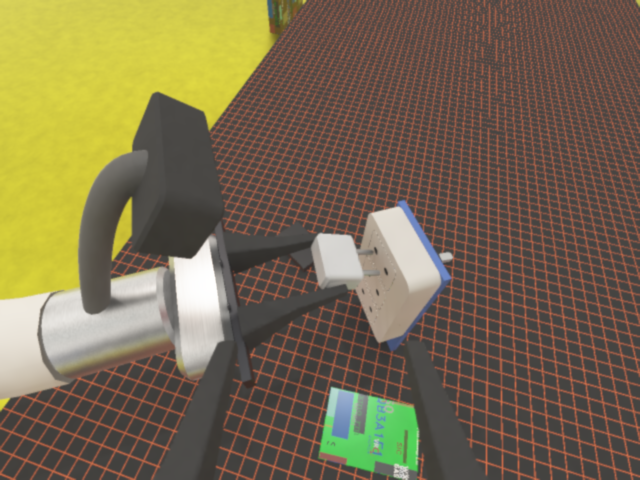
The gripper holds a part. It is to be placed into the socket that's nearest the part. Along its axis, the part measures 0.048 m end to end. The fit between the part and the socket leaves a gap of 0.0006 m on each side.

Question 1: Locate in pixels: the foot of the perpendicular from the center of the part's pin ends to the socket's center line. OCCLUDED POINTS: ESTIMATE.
(377, 261)
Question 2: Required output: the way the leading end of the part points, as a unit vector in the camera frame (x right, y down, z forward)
[0.93, 0.05, 0.36]
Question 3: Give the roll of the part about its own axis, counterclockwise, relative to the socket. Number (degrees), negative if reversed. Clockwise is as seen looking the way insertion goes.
2
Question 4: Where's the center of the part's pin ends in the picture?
(375, 262)
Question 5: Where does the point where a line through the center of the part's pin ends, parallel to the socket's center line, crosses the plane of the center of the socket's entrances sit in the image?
(378, 261)
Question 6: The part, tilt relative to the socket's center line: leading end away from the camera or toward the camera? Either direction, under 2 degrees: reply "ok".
away
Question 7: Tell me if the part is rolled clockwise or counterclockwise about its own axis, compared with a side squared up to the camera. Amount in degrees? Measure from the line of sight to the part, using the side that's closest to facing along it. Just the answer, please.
counterclockwise, 35 degrees
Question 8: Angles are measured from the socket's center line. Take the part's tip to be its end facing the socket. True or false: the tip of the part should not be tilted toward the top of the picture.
False
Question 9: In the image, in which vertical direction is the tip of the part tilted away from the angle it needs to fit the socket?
Down
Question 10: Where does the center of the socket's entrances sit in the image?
(380, 260)
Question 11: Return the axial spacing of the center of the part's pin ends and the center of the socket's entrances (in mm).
3 mm
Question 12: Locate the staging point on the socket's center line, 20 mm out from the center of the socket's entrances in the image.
(356, 267)
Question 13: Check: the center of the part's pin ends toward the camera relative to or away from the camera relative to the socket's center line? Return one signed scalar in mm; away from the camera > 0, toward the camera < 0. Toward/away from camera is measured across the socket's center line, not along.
5
